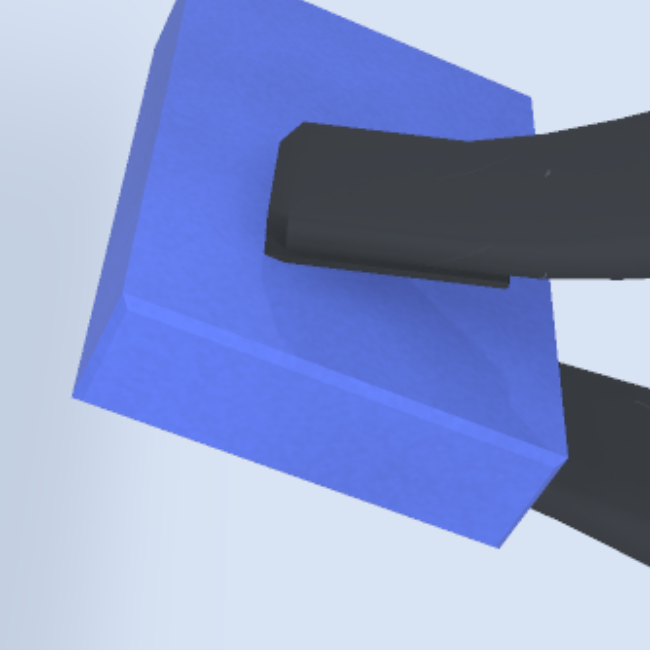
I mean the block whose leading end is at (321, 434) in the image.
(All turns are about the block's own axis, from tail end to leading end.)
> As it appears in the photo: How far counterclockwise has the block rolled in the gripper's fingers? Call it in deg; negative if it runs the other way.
-19
